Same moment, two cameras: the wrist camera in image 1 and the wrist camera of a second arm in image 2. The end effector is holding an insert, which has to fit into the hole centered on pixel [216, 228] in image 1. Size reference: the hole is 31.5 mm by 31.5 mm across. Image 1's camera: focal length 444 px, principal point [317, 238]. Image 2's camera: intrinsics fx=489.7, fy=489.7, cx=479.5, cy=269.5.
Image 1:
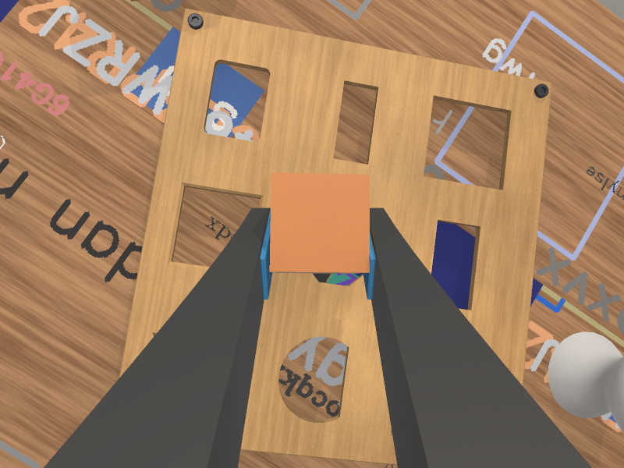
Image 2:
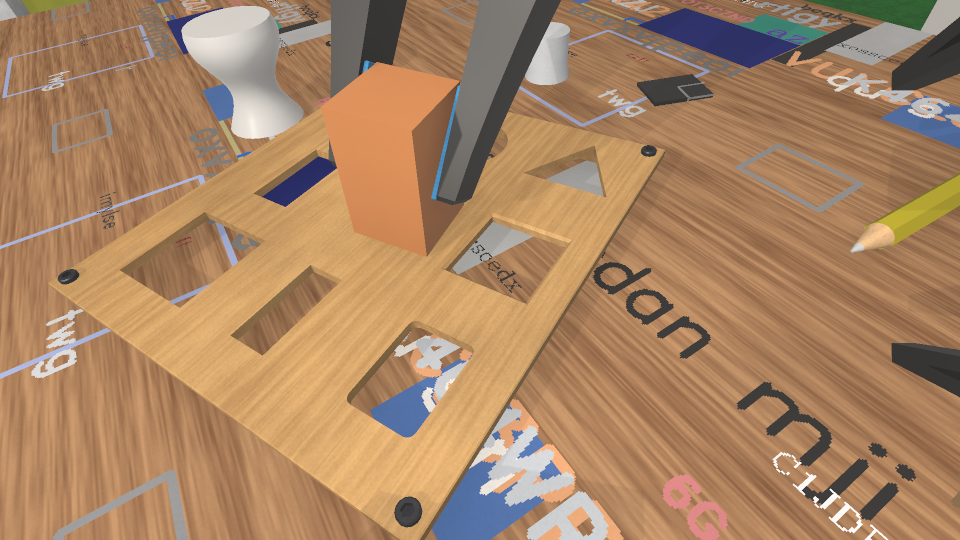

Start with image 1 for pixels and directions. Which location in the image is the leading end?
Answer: [314, 237]
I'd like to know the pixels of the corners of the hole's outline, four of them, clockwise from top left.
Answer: [183, 185], [260, 197], [248, 272], [170, 261]
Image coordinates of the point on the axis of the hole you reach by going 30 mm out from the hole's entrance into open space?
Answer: [207, 220]
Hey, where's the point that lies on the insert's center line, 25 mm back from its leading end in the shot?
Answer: [317, 230]
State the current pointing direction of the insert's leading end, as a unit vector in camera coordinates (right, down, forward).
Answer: [-0.04, 0.09, 1.00]
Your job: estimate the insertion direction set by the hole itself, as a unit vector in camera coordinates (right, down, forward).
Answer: [-0.12, 0.07, 0.99]
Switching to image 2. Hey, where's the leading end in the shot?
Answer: [410, 218]
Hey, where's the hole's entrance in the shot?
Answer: [507, 254]
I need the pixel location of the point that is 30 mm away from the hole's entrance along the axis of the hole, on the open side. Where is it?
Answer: [504, 183]
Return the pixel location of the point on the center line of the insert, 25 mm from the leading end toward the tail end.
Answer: [402, 163]
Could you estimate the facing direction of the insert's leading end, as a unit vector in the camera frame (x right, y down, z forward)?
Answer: [0.00, 0.66, 0.75]
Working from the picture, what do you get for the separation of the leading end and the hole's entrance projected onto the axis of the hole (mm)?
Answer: 2.6
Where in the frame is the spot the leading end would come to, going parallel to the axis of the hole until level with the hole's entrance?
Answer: [411, 223]
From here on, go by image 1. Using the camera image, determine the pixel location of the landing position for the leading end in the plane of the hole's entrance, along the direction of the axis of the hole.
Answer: [314, 237]
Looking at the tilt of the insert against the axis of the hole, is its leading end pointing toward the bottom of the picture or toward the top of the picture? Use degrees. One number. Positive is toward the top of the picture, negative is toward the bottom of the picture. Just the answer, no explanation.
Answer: -1
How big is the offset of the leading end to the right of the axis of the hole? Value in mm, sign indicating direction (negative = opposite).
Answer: 40.3
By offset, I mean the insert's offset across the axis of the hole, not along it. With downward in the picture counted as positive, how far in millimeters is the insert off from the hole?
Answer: +3.1 mm
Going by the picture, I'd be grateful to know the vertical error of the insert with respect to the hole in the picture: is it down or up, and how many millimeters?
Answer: Down, 3.1 mm
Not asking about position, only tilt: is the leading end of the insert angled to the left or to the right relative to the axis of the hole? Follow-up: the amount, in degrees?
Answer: 5 deg right
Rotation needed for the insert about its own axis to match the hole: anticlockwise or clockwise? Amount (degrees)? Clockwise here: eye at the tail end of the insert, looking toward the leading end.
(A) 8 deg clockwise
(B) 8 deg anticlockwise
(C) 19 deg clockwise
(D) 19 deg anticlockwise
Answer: A
